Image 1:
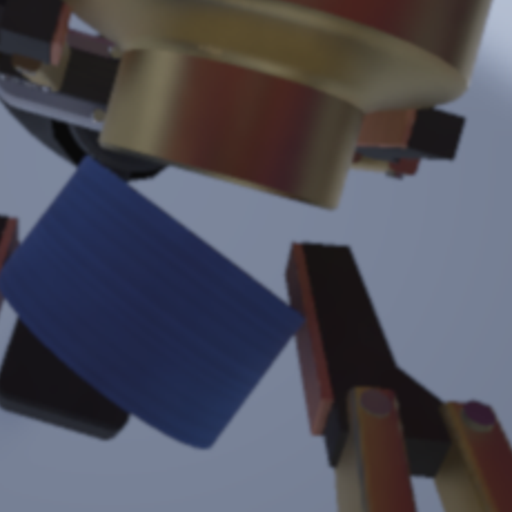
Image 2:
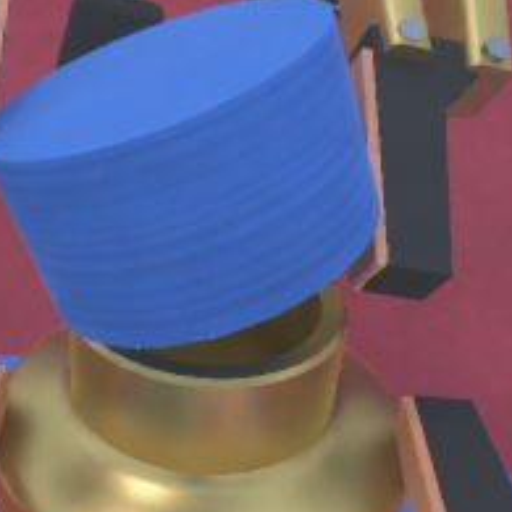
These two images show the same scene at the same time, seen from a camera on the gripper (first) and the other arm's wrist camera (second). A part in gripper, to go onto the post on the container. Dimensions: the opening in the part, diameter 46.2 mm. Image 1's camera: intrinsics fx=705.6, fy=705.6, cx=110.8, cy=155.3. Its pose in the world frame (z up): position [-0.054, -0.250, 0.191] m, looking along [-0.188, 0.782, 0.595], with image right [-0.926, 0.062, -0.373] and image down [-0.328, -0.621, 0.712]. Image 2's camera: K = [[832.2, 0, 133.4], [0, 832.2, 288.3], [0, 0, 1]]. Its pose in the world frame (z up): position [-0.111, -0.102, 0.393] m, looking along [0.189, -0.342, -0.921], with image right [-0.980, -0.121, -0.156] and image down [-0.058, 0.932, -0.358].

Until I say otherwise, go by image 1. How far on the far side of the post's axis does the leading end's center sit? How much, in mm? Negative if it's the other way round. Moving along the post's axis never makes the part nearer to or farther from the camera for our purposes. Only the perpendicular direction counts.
3.3
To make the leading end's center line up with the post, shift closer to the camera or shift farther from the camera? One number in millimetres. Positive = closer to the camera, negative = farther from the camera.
3.3
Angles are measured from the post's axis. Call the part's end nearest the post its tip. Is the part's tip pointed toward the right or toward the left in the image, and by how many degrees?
Toward the right, 21°
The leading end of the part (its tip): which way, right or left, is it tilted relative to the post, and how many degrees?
Right, 21°
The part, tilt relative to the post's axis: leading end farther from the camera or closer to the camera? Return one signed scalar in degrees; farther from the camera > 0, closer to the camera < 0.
6
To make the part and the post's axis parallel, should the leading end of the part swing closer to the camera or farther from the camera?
closer
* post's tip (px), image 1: (214, 178)
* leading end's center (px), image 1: (193, 234)
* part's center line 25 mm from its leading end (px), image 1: (114, 339)
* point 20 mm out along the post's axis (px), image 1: (185, 281)
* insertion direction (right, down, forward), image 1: [0.27, -0.96, -0.01]
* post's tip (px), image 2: (207, 295)
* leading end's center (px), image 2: (211, 244)
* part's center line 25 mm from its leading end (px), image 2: (156, 93)
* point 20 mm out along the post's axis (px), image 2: (215, 184)
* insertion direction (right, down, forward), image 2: [-0.02, 0.84, 0.54]
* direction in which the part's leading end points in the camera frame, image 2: [0.35, 0.81, 0.47]
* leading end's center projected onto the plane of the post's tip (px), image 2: (206, 307)
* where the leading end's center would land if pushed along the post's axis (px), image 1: (209, 176)
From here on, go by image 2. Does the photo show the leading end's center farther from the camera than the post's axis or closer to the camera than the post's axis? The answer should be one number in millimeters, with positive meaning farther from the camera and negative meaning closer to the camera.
-3.4
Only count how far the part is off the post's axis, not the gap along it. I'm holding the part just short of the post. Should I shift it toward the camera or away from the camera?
I should shift it away from the camera.
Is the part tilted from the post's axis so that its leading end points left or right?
right
